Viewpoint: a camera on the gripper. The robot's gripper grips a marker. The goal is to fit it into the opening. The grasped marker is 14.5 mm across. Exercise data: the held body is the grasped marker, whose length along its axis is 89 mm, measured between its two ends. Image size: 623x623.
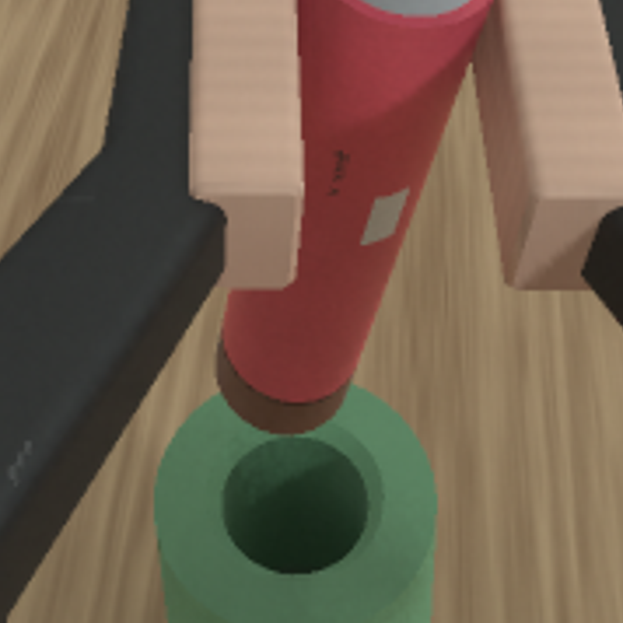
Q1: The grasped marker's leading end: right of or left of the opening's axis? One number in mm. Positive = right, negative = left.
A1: -0.9
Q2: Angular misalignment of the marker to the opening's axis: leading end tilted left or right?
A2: left
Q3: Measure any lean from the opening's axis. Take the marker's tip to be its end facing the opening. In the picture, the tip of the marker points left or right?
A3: left
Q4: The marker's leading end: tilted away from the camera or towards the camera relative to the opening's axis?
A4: away
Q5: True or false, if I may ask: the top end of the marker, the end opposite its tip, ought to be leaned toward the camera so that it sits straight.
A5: False
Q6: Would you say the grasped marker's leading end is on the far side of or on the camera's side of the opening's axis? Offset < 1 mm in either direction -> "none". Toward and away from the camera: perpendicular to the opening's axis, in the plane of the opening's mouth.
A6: far side
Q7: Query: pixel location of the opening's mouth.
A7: (294, 493)
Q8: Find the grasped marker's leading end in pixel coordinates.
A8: (281, 371)
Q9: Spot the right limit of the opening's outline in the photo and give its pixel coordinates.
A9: (368, 491)
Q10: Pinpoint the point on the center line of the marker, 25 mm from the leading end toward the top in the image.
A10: (315, 252)
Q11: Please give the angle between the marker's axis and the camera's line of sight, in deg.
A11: 26
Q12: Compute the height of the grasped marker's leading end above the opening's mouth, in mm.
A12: 19.6
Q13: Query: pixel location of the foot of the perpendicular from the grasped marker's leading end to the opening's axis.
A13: (290, 384)
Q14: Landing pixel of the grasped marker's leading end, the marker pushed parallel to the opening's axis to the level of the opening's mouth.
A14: (285, 480)
